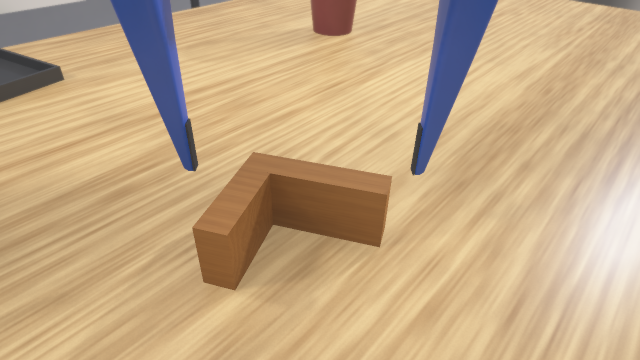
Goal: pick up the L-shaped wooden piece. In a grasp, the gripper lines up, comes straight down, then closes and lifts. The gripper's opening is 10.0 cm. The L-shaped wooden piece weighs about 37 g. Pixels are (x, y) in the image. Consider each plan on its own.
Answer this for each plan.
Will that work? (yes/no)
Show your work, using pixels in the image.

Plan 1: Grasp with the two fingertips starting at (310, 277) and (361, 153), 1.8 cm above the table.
Way in: clear.
The fingers overlap it by 1.5 cm from their tips.
Width at the pads: 1.5 cm
Once gripped, the pads press on it head-on.
Weight: about 37 g
Center of mass: (286, 208), 2.8 cm horizontally from the middle of where it's gripped
The pads can hold that.
Answer: yes

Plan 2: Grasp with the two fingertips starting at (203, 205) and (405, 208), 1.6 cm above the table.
Way in: clear.
The fingers overlap it by 1.7 cm from their tips.
Width at the pads: 7.6 cm
Once gripped, the pads press on it about 15° from head-on.
Weight: about 37 g
Center of mass: (286, 208), 1.0 cm horizontally from the middle of where it's gripped
The pads can hold that.
Answer: yes

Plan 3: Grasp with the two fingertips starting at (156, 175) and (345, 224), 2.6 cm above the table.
Way in: clear.
The fingers overlap it by 0.7 cm from their tips.
Width at the pads: 1.5 cm
Once gripped, the pads press on it head-on.
Weight: about 37 g
Center of mass: (286, 208), 2.0 cm horizontally from the middle of where it's gripped
The pads can hold that.
Answer: yes

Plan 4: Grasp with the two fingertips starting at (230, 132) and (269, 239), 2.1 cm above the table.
Way in: clear.
The fingers overlap it by 1.2 cm from their tips.
Width at the pads: 2.5 cm
Once gripped, the pads press on it about 10° from head-on.
Weight: about 37 g
Center of mass: (286, 208), 1.8 cm horizontally from the middle of where it's gripped
The pads can hold that.
Answer: yes

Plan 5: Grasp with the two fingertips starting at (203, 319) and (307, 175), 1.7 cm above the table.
Way in: clear.
The fingers overlap it by 1.6 cm from their tips.
Width at the pads: 1.5 cm
Once gripped, the pads press on it head-on.
Weight: about 37 g
Center of mass: (286, 208), 1.2 cm horizontally from the middle of where it's gripped
The pads can hold that.
Answer: yes

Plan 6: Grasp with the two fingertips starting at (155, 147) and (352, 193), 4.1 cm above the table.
Way in: clear.
Between the pads: nothing. They close 0.8 cm short of it.
Answer: no
